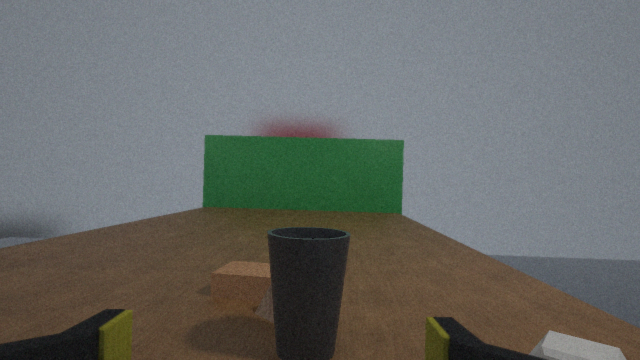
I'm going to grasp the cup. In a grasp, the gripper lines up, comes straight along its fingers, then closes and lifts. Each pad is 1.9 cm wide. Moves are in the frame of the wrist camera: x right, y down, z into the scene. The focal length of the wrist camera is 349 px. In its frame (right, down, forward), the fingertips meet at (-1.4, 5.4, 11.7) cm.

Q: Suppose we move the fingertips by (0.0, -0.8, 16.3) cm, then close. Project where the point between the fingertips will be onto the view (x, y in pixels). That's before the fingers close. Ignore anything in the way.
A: (303, 237)

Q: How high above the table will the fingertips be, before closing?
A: 9.1 cm

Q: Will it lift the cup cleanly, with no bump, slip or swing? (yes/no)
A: yes
